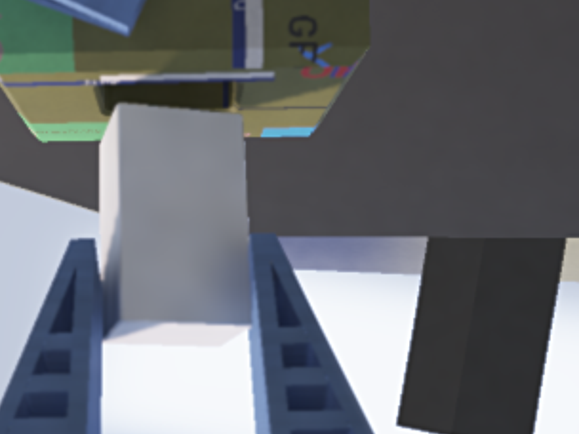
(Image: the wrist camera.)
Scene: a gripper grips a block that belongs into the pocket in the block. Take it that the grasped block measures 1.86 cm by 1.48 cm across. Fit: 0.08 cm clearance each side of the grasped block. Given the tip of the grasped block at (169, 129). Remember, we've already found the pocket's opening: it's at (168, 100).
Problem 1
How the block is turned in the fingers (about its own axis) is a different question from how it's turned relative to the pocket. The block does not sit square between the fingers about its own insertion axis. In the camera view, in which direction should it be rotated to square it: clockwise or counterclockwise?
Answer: Counterclockwise
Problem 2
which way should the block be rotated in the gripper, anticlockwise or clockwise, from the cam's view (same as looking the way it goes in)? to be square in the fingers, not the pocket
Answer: anticlockwise
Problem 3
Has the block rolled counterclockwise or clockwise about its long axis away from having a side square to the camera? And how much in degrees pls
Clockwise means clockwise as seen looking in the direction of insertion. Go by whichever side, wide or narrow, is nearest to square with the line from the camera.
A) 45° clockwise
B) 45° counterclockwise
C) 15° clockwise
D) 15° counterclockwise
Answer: C
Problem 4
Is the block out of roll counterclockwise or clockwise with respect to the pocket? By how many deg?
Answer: 15° clockwise
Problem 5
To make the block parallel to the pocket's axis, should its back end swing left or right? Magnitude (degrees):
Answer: 1° left
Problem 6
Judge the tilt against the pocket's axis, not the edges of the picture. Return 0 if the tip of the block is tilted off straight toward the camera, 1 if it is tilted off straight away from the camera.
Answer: 1
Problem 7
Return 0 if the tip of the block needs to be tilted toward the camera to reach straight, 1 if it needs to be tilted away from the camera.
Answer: 0
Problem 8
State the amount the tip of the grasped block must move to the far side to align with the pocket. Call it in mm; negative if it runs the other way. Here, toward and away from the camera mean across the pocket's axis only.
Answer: 0.0
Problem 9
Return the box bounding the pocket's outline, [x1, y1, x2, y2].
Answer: [96, 82, 240, 115]
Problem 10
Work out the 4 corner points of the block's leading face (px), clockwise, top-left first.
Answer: (117, 101), (244, 113), (213, 154), (98, 145)
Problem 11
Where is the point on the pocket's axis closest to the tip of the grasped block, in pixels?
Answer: (169, 129)
